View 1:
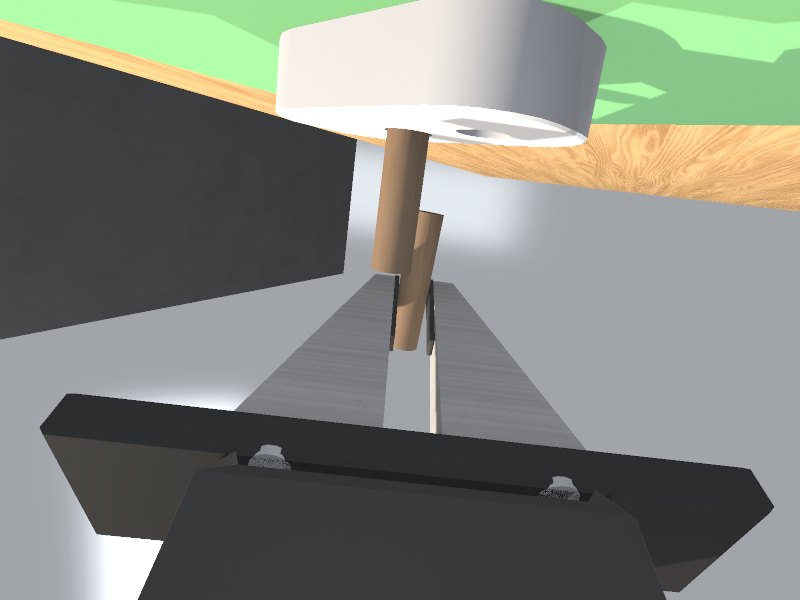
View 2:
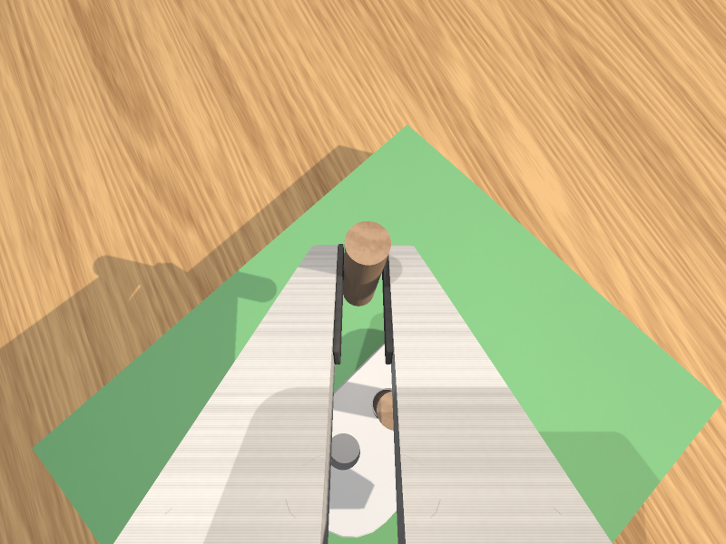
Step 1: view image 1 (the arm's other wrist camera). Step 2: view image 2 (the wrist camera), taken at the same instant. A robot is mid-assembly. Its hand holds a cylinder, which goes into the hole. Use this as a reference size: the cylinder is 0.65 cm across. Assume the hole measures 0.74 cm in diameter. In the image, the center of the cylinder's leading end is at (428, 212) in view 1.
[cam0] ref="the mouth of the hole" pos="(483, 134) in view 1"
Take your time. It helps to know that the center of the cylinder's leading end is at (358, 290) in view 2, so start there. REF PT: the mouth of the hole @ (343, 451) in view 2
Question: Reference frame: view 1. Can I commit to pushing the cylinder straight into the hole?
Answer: Not yet. Swing the cylinder's back end 3.2 degrees right, pivoting on its tip. Shift the cylinder 7 mm right and 32 mm toward the camera. Then slide it straight in.
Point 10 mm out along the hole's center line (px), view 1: (471, 209)
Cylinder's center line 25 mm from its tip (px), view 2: (365, 253)
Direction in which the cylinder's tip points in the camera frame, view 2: [-0.05, 0.27, 0.96]
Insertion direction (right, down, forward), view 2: [0.00, 0.26, 0.97]
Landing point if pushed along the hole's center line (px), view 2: (359, 302)
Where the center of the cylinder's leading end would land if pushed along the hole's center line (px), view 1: (437, 149)
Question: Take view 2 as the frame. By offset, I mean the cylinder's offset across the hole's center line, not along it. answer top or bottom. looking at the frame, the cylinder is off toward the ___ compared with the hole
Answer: top
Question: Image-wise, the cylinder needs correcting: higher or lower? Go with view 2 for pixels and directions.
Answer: Lower
